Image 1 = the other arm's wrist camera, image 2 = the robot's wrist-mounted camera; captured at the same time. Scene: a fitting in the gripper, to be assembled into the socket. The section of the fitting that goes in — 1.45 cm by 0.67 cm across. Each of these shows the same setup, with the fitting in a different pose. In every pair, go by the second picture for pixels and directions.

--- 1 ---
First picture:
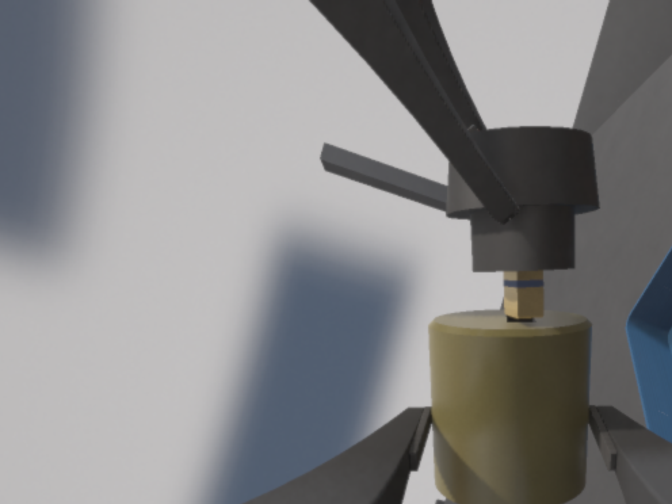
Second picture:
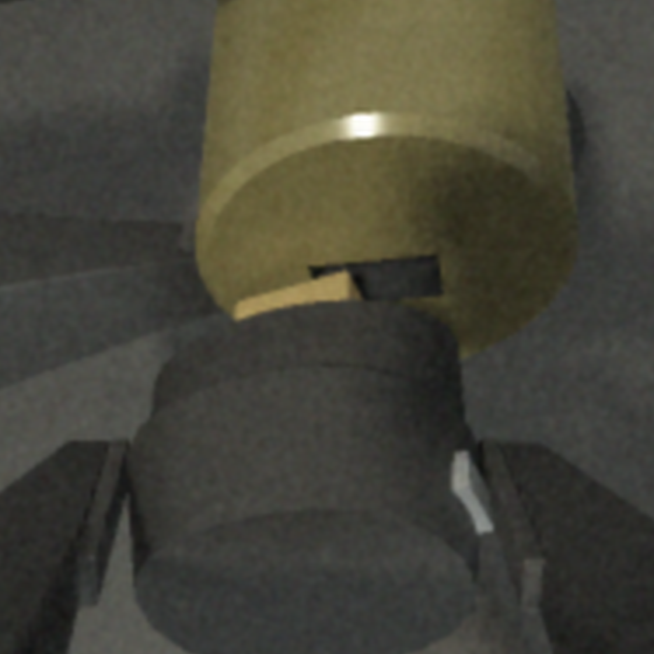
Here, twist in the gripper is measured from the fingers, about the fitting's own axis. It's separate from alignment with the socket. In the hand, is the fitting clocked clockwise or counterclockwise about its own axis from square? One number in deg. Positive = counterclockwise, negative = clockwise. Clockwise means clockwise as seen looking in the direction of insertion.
23.1

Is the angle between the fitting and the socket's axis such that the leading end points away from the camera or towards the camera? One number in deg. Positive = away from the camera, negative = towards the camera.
2.0

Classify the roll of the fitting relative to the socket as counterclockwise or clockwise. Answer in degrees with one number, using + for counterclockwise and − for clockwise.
12.6

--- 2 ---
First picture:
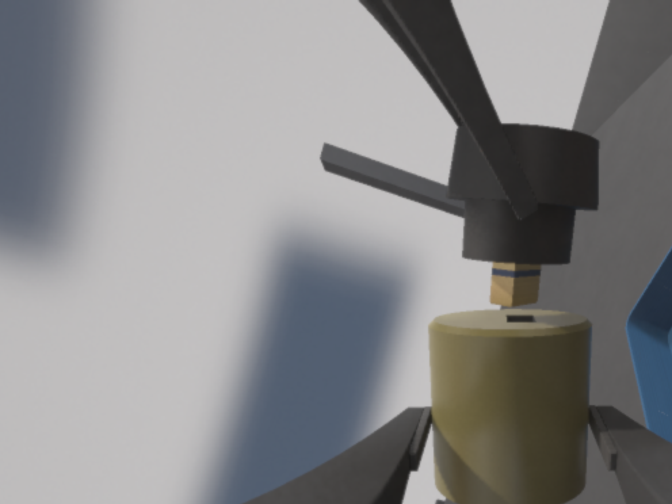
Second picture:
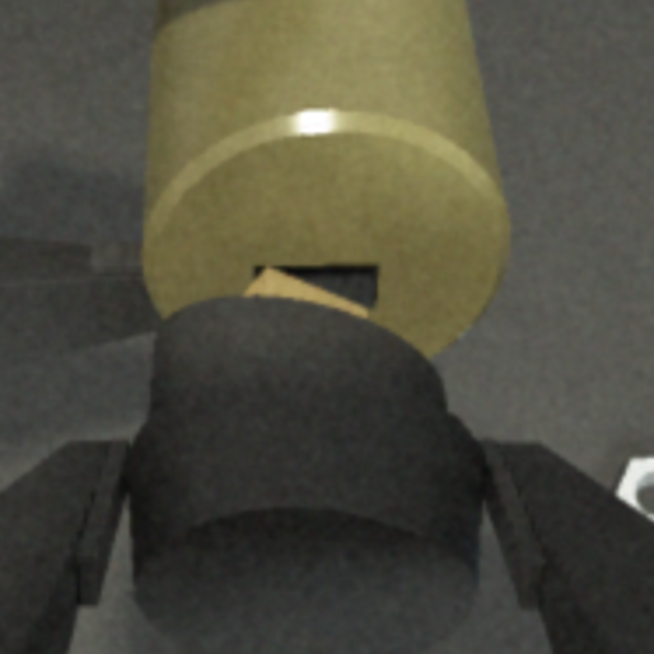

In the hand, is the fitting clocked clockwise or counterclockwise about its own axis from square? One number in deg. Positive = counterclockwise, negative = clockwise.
-31.6

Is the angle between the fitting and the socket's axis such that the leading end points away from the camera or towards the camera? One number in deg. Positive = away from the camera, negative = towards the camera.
-4.6

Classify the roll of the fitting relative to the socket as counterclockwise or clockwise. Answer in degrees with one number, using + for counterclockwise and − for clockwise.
-31.6

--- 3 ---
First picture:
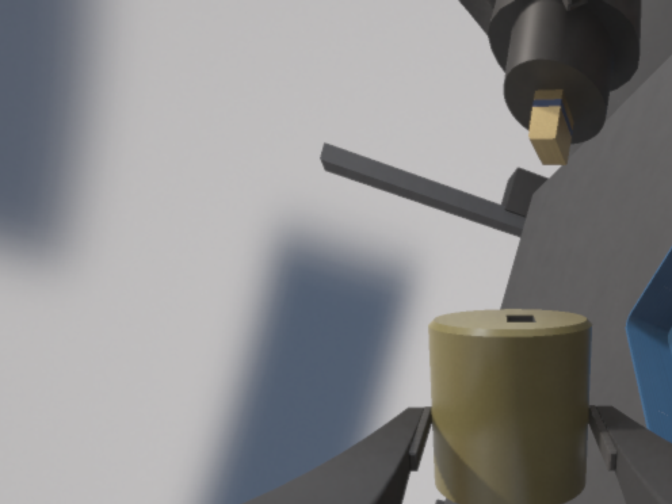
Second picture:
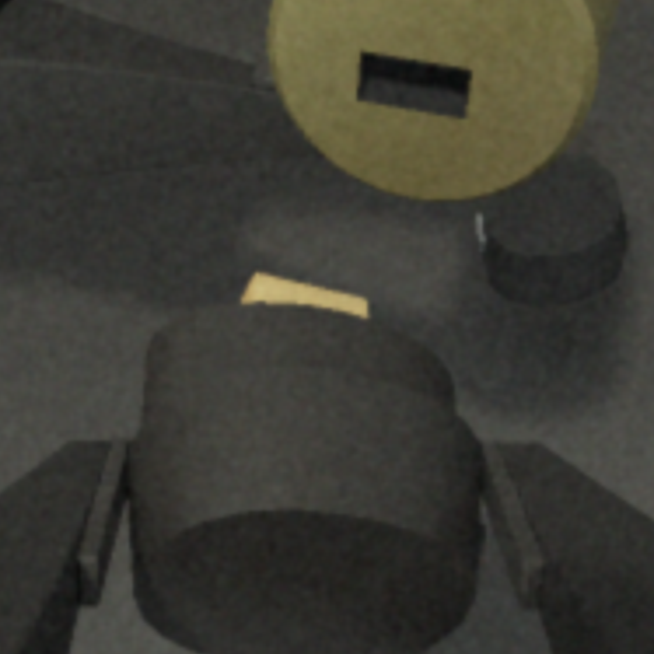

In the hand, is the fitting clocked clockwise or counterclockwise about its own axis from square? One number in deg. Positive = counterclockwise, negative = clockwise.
-19.3

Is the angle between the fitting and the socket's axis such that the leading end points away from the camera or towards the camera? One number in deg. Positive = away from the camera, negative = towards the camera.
-4.3

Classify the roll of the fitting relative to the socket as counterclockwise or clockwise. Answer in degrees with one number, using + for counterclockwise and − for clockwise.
-19.3

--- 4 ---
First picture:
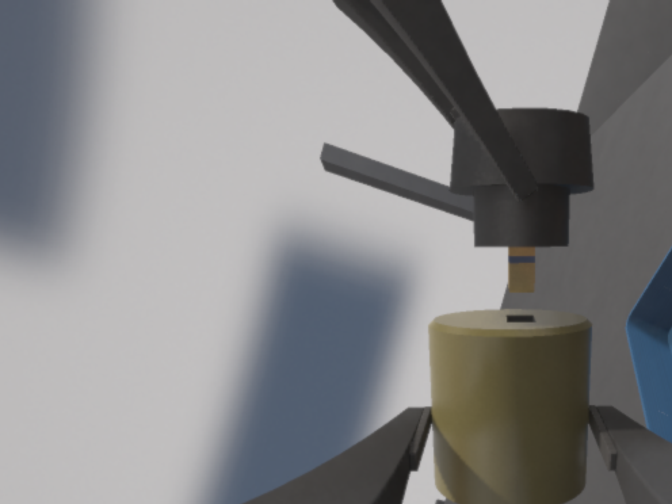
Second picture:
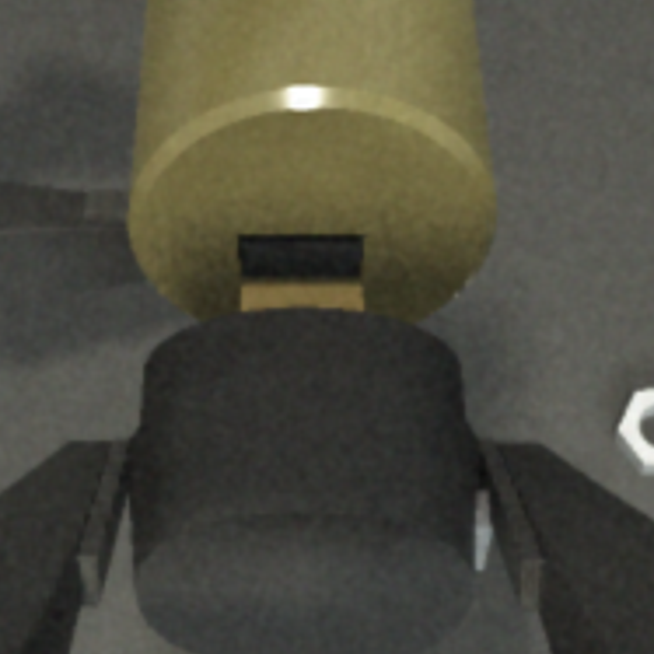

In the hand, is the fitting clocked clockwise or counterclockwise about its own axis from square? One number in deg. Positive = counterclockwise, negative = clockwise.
0.0

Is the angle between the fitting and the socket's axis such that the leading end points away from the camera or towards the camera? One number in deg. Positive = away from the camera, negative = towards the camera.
0.0

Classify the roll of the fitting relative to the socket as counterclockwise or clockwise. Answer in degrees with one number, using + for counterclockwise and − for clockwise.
0.0
